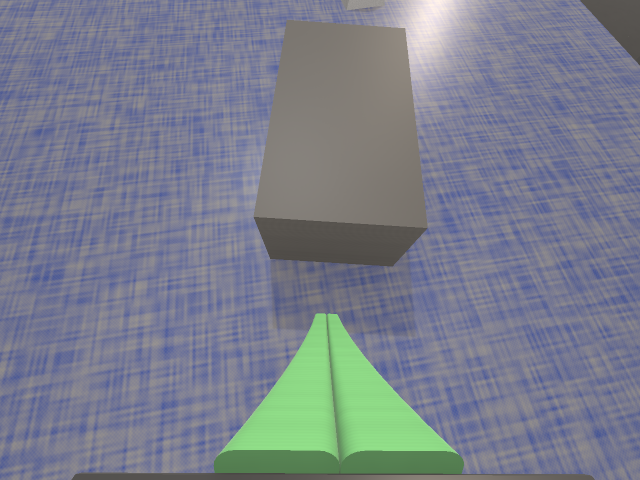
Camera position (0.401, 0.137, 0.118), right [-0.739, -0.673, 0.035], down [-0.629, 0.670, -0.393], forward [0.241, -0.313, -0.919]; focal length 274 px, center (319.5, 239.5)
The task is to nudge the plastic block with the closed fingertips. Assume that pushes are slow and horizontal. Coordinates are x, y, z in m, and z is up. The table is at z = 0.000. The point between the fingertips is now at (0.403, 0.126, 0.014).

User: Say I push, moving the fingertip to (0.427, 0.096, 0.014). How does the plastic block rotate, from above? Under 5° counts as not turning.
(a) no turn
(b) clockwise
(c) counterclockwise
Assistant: a

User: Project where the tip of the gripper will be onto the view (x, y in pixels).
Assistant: (331, 232)

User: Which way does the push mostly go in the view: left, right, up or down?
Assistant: up
